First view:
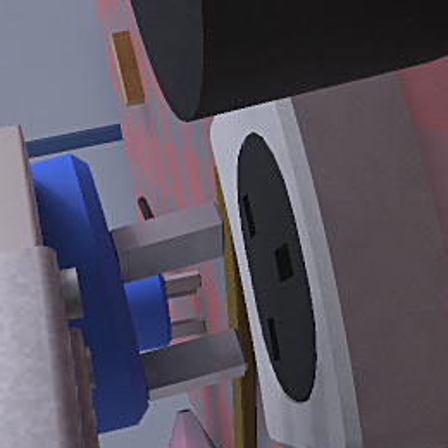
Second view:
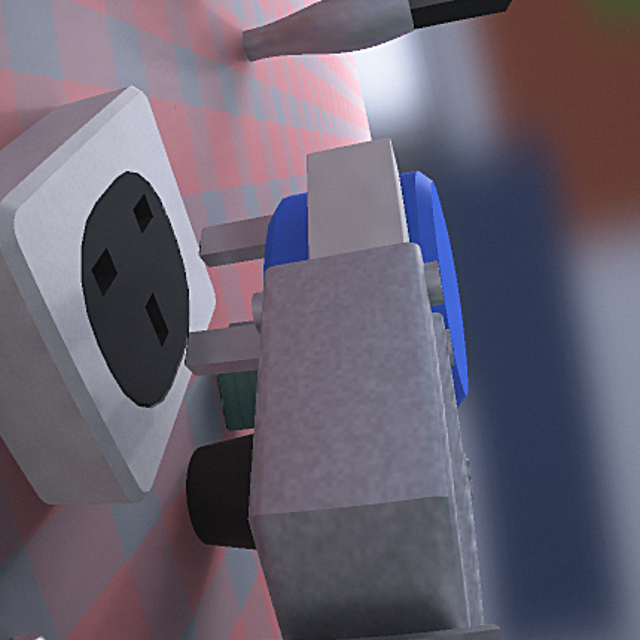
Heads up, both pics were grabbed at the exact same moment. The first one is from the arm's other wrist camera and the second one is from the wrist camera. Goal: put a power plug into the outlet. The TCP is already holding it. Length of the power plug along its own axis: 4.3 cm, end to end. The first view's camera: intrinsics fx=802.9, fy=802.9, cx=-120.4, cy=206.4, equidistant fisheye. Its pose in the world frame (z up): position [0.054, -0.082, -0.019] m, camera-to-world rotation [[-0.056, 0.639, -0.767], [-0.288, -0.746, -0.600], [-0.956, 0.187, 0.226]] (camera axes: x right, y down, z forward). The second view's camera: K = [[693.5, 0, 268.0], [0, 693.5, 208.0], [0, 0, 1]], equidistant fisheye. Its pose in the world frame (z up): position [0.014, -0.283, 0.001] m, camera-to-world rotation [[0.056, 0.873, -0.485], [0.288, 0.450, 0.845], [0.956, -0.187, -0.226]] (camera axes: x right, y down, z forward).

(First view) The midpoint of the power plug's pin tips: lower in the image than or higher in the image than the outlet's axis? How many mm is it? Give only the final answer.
higher, 3 mm

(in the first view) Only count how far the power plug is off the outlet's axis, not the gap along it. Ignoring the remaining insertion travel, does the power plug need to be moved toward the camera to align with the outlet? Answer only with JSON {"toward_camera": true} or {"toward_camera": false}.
{"toward_camera": false}

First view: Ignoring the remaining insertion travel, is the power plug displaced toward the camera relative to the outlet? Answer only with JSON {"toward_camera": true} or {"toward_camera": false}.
{"toward_camera": true}

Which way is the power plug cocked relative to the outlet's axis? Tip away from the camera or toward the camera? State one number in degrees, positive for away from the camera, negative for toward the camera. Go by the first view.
-1

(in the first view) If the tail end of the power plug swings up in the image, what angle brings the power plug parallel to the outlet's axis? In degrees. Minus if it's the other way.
+4

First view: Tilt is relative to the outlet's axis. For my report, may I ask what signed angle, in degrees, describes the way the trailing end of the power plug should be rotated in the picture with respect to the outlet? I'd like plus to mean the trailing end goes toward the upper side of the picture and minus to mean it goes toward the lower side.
+4°

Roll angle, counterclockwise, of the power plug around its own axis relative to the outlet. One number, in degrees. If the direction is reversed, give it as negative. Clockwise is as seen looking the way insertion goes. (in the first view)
+26
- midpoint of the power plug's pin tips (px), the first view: (221, 257)
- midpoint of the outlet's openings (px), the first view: (273, 269)
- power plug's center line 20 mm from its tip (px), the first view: (93, 293)
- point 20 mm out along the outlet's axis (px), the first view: (156, 293)
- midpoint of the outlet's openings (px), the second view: (143, 285)
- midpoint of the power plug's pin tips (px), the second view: (218, 324)
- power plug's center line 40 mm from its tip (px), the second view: (433, 292)
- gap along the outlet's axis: 10 mm
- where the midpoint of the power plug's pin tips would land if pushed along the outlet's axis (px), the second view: (167, 331)
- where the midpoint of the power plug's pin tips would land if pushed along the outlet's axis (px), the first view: (286, 244)
